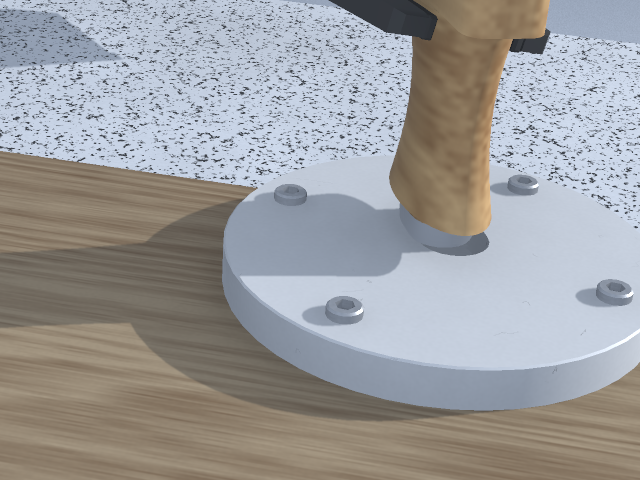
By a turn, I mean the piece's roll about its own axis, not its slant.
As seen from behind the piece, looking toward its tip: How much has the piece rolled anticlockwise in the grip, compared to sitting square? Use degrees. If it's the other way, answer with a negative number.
-14.7
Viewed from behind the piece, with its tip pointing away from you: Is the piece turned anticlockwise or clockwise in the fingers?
Clockwise
